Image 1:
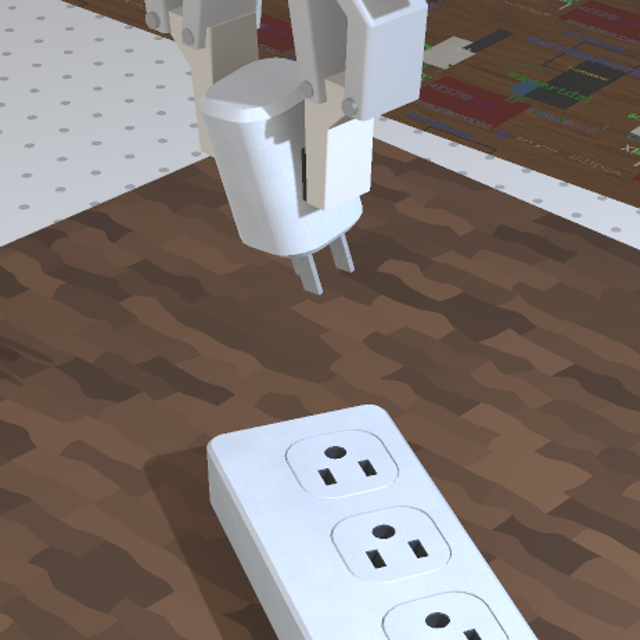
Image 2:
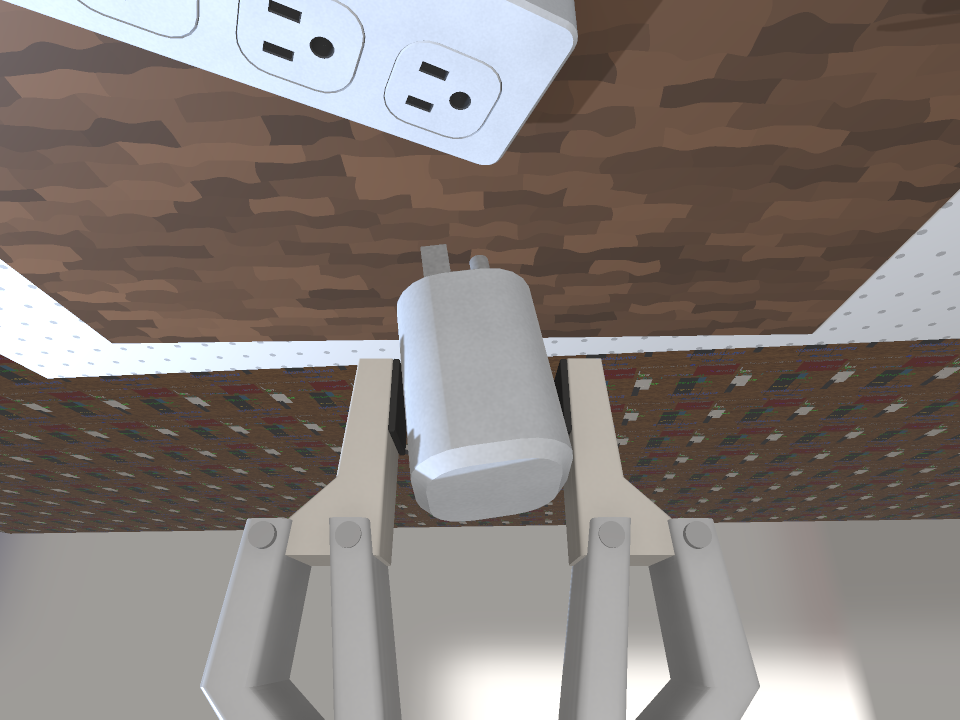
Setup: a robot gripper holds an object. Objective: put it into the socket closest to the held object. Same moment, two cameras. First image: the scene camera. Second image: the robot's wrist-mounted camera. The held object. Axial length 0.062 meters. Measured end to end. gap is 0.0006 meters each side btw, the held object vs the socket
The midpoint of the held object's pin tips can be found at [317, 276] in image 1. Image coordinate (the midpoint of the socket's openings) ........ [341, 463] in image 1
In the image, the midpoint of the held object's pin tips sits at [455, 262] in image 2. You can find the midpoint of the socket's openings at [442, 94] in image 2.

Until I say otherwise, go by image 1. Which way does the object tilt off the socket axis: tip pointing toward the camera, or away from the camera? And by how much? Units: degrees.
0°

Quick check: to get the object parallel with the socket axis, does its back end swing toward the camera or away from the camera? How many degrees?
0°

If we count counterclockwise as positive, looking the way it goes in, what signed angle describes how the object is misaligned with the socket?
25°

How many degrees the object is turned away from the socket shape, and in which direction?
25° counterclockwise

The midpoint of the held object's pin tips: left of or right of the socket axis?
Left

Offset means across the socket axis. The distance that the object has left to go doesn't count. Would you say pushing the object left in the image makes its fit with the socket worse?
Yes

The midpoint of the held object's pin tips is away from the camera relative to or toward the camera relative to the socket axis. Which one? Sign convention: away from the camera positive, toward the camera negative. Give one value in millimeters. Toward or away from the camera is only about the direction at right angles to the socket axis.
2

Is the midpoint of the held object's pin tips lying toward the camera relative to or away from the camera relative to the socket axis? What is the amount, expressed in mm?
Away, 2 mm

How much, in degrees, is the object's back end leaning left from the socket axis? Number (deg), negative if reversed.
13

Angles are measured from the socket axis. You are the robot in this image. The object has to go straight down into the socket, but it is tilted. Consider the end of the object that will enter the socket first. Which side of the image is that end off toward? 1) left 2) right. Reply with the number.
2
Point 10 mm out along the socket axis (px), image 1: [341, 435]
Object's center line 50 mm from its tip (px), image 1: [271, 122]
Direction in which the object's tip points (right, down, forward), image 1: [0.16, 0.80, 0.57]
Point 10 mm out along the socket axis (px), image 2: [441, 117]
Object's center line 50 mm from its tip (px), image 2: [485, 437]
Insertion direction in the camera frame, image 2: [0.00, -0.90, 0.43]
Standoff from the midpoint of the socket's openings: 64 mm
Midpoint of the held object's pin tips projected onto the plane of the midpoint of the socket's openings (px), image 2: [460, 85]
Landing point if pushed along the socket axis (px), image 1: [322, 459]

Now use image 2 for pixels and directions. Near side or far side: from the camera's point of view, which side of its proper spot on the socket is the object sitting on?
Near side

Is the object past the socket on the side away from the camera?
No
